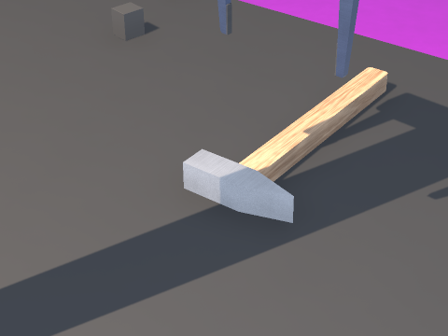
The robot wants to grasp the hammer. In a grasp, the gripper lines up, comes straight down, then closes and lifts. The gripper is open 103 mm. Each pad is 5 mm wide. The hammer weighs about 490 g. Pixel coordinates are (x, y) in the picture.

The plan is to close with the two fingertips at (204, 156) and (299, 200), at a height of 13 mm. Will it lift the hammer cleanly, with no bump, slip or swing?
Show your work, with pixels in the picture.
Way in: clear.
The fingers overlap it by 7 mm from their tips.
Width at the pads: 23 mm
Once gripped, the pads press on it head-on.
Weight: about 490 g
Center of mass: (244, 175), 2 mm horizontally from the middle of where it's gripped
The pads can hold that.
Answer: Yes
